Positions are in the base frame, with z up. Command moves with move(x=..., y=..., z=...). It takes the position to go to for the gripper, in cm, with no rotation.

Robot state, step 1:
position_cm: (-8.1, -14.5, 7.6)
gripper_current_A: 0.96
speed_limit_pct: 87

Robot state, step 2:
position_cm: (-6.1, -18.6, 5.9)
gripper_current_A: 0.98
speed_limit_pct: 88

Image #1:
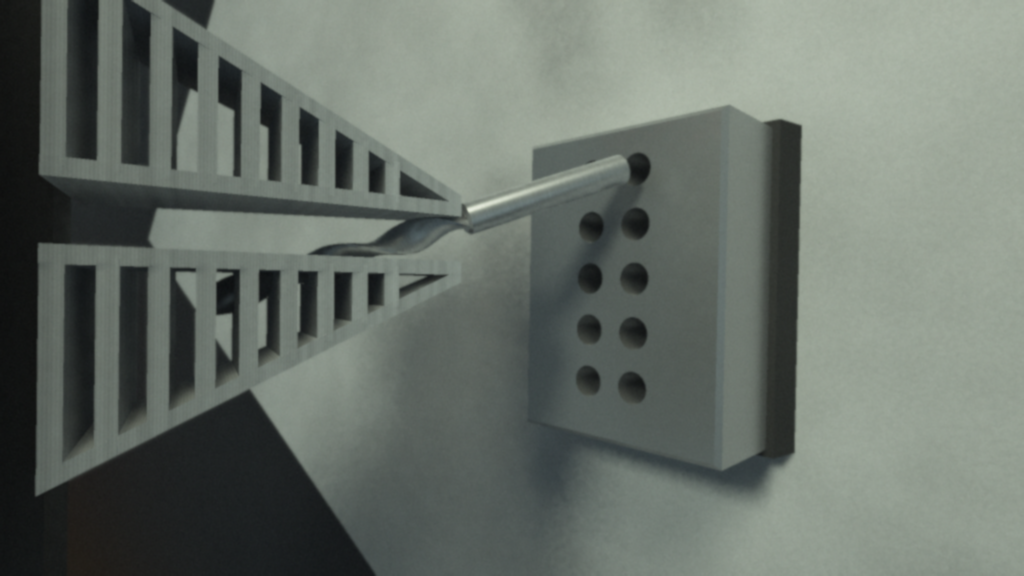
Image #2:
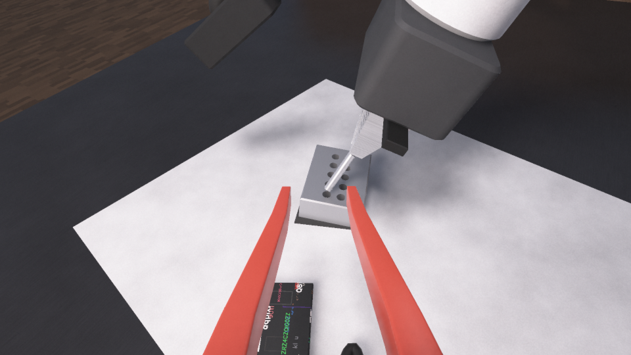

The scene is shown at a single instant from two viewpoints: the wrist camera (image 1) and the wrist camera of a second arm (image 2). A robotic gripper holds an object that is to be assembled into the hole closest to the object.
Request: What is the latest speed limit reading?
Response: 88%
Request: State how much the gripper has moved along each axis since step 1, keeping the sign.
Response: (2.0, -4.1, -1.7)
